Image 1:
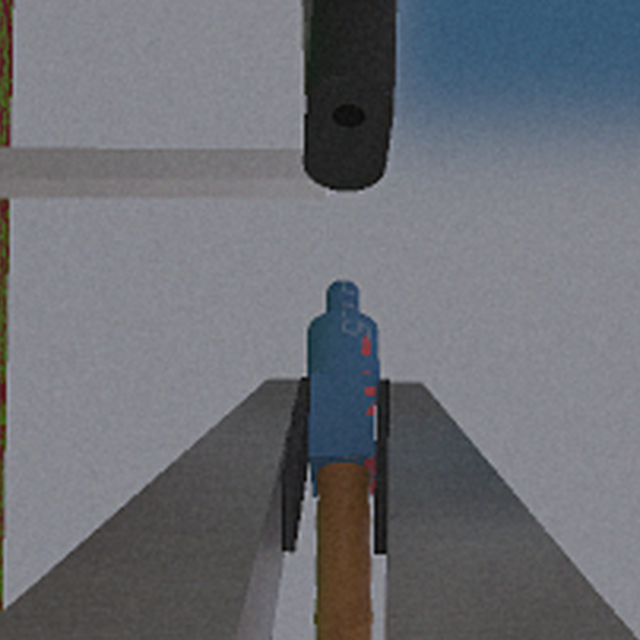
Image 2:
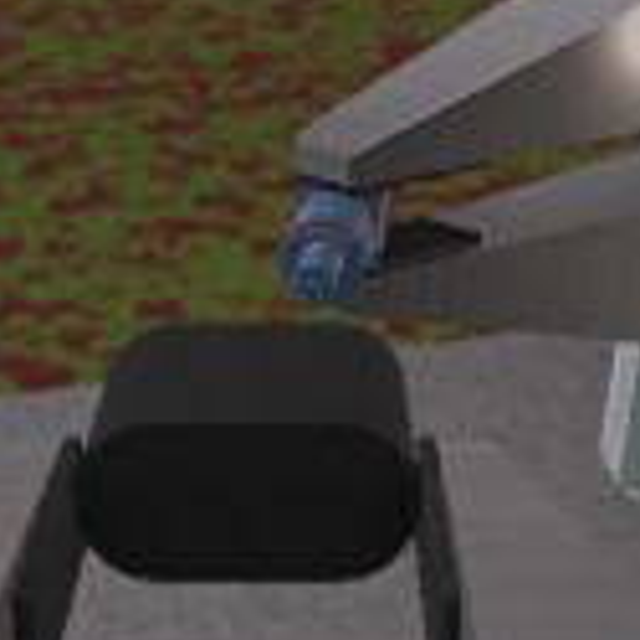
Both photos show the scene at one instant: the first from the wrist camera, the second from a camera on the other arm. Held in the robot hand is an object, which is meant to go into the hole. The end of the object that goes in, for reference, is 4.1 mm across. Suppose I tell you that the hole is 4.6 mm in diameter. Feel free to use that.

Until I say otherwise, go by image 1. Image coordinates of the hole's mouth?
[349, 116]
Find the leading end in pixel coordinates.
[343, 290]
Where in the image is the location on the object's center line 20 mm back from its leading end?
[343, 421]
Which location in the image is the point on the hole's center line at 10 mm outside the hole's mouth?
[346, 174]
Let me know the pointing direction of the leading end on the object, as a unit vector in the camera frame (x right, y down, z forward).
[-0.01, -0.83, 0.55]
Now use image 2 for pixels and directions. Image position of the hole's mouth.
[313, 392]
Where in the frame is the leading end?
[312, 284]
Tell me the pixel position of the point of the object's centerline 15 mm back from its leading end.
[333, 236]
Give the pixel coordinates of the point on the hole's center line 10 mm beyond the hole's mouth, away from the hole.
[313, 351]
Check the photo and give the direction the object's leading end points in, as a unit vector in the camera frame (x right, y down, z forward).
[-0.14, 0.44, -0.89]
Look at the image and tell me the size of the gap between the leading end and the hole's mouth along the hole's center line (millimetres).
28.3 mm
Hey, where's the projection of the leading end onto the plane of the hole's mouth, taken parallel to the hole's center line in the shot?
[313, 390]
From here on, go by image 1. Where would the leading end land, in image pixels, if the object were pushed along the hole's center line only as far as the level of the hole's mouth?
[350, 116]
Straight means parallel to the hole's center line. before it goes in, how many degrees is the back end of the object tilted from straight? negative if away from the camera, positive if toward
+8°
